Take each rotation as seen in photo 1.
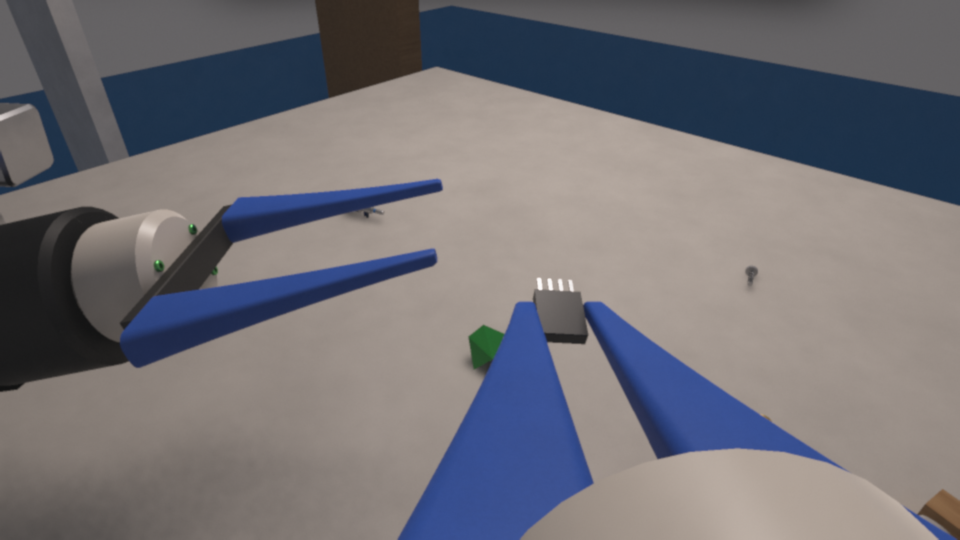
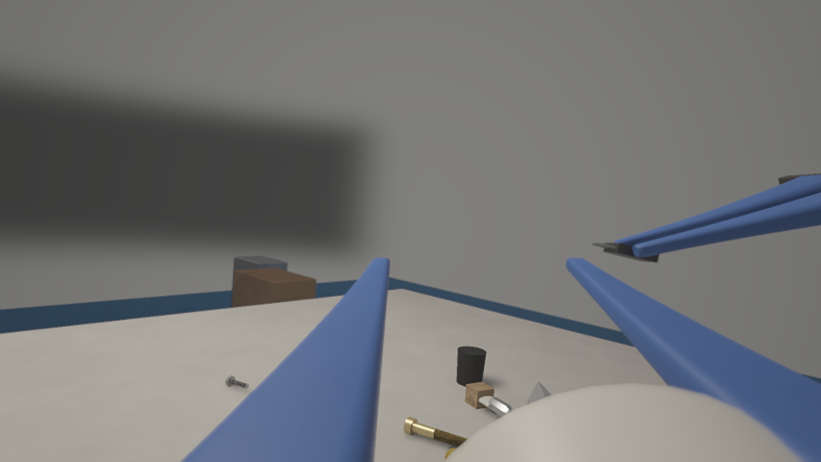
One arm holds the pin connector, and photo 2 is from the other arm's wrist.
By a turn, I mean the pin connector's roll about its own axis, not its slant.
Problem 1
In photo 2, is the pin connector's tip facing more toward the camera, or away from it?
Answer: Toward
